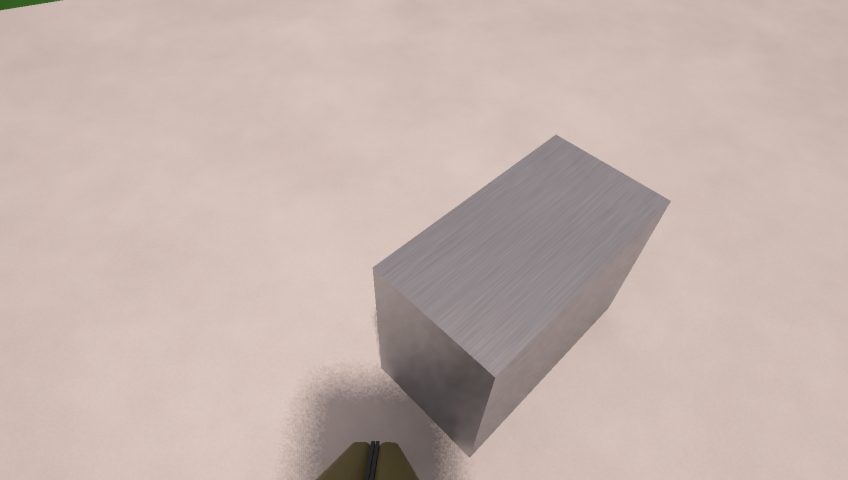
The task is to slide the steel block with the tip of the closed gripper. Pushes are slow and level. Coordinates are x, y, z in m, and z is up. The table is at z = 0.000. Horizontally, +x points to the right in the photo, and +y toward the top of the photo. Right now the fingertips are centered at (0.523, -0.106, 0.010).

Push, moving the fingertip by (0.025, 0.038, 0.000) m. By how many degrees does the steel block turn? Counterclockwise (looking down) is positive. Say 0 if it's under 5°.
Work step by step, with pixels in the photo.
The push goes from (375, 464) to (456, 343).
In the photo, it goes mostly up.
The center of mass is at (514, 291). Projected to the push's height, it's at (505, 321).
The push's line passes left of the center of mass.
Pushing up, left of the center of mass, turns it clockwise.
Answer: -7

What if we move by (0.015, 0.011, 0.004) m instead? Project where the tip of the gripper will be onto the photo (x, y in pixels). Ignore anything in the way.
(427, 420)

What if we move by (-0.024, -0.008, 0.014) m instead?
(276, 478)
